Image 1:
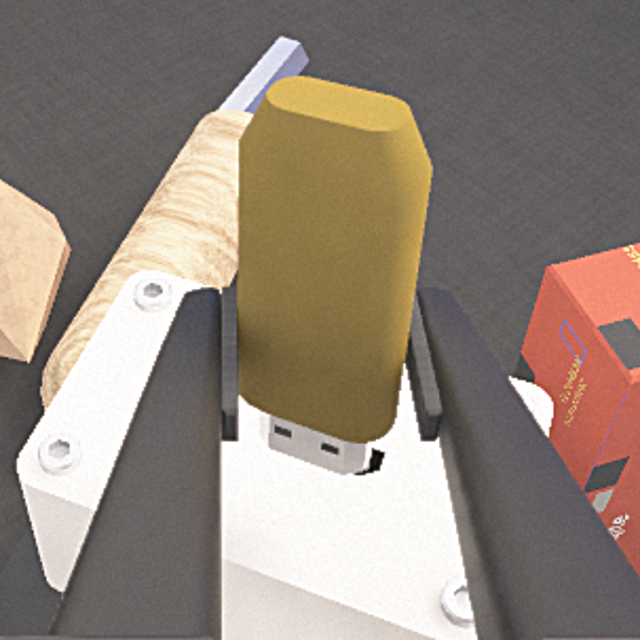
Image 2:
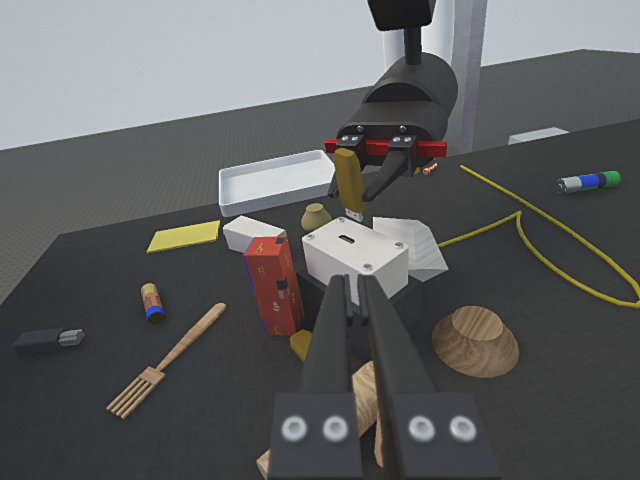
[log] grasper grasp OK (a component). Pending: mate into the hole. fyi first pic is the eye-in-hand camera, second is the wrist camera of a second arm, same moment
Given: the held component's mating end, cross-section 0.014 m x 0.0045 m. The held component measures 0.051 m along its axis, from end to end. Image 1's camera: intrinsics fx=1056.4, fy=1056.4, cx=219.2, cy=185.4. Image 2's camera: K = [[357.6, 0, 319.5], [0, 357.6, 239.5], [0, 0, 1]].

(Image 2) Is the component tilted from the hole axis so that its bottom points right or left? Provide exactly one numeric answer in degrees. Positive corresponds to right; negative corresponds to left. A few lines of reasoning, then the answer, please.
Bottom at [355, 217]
50 mm back along its center line: [344, 152]
If it were straight, that would be at [349, 148]
The difference has a component of 5.6 px left
At about 1.6 px/mm, that's 5.6 / 1.6 = 3.5 mm
Its tail end leans asin(3.5 / 50) = 4° that way, so its bottom points right
Answer: 4
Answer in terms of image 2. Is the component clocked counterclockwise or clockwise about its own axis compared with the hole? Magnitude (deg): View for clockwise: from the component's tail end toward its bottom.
Clockwise, 3°
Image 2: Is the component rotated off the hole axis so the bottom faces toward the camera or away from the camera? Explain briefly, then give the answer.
Bottom at [355, 217]
50 mm back along its center line: [344, 152]
If it were straight, that would be at [349, 148]
The difference has a component of 3.2 px toward the camera
At about 0.53 px/mm, that's 3.2 / 0.53 = 6.0 mm
Its tail end leans asin(6.0 / 50) = 7° that way, so its bottom points away from the camera
Answer: Away
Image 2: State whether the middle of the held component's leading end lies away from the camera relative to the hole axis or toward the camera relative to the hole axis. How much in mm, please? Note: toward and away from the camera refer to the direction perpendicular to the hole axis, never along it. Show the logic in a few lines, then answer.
Image 2: bottom at [355, 217], hole at [347, 238]
Image 1: bottom at [311, 450], hole at [330, 450]
Let g be the gap along the axis, d the offset away from image 2's camera, and s the offset to the right in image 2
s ≈ 7.3 mm
In image 2 it looks 14.8 mm out along the axis: 0.84 g + 0.54 d - 0.01 s = 14.8
In image 1 it looks -0.4 mm out along the axis: 0.54 g - 0.69 d - 0.49 s = -0.4
Solving: g = 13.7 mm, d = 6.2 mm
Answer: Away, 6.2 mm
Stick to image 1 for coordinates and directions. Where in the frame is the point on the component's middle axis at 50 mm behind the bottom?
[337, 107]
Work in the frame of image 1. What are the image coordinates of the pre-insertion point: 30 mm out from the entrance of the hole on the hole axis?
[346, 312]
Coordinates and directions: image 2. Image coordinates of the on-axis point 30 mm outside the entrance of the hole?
[343, 201]
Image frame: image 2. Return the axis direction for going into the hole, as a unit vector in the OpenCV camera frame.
[0.12, 0.84, 0.54]
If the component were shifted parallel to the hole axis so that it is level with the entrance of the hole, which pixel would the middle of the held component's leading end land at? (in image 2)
[356, 233]
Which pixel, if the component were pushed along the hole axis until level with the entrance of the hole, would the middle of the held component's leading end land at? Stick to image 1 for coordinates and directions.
[306, 506]
